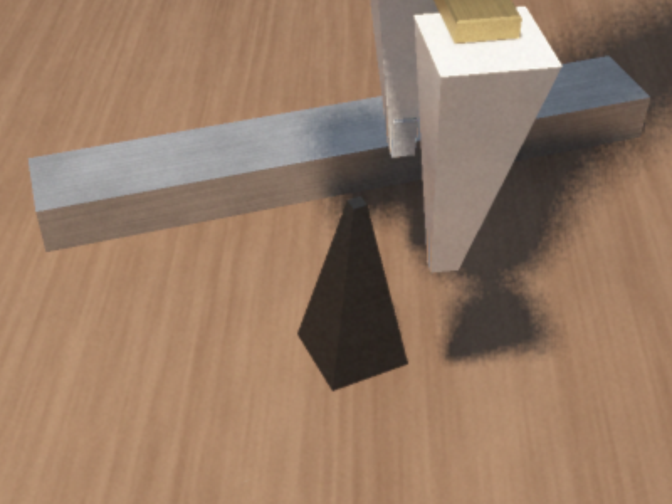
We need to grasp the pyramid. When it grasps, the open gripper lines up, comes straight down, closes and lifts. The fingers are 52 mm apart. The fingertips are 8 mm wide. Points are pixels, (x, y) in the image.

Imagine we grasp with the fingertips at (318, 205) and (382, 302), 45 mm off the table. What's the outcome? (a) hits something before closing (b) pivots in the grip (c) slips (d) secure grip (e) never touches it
d
